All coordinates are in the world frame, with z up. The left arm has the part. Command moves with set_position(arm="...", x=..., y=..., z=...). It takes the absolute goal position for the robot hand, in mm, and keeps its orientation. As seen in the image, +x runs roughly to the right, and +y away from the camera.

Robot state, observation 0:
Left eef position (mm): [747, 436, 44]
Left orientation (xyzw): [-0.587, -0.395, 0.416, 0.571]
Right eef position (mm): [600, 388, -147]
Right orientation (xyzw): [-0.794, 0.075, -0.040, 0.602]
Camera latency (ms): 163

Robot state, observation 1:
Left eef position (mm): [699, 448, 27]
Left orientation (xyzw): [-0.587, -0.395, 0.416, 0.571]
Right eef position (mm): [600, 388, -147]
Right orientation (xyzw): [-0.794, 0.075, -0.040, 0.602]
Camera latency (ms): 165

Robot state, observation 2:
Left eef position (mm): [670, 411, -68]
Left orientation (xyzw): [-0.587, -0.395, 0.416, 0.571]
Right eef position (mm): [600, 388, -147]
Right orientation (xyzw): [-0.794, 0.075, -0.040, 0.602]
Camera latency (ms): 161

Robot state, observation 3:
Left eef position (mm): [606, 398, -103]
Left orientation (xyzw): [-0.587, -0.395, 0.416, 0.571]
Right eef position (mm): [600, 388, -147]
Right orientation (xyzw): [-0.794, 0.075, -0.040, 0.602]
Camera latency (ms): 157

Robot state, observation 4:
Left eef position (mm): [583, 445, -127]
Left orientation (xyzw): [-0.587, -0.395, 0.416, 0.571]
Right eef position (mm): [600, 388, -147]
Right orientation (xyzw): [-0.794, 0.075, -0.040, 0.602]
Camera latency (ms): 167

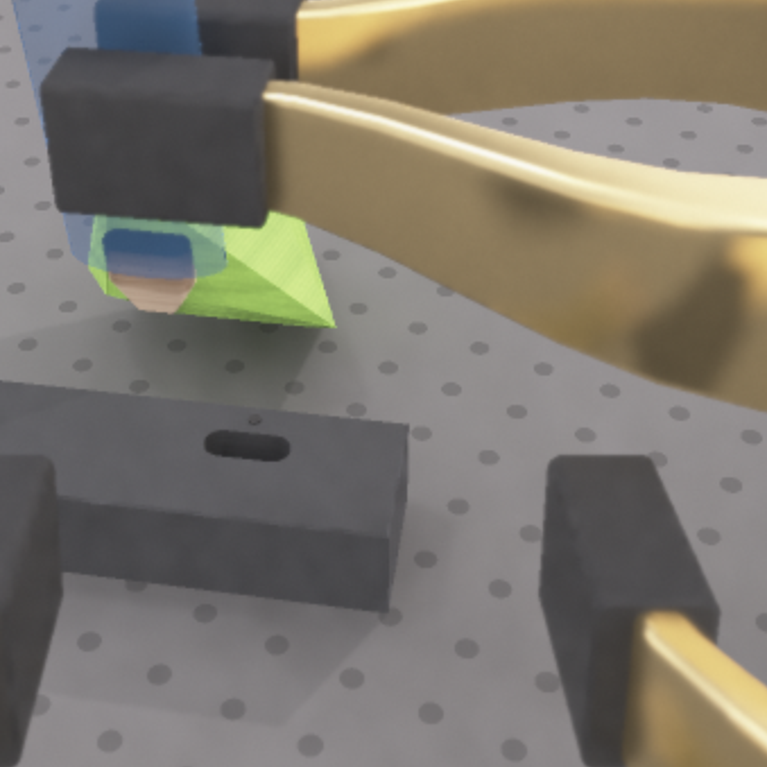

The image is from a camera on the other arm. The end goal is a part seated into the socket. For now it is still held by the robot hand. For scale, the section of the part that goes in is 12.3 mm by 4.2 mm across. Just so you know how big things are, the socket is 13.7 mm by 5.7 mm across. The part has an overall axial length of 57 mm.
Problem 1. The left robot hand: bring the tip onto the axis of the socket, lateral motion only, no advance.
set_position(arm="left", x=594, y=445, z=-127)
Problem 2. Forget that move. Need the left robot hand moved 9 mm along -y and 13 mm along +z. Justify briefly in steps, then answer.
Now at [583, 445, -127]
Move by [0, -9, 13]
x: 583 + 0 = 583
y: 445 - 9 = 436
z: -127 + 13 = -114
=> set_position(arm="left", x=583, y=436, z=-114)
